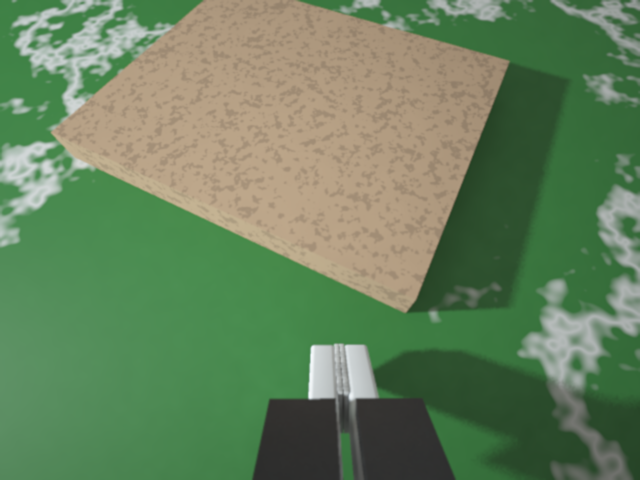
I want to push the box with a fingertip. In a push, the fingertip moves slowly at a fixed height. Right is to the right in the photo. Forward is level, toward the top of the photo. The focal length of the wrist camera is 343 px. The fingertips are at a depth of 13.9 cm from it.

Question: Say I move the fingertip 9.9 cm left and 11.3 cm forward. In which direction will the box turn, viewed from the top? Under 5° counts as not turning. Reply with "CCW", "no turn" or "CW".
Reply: CW
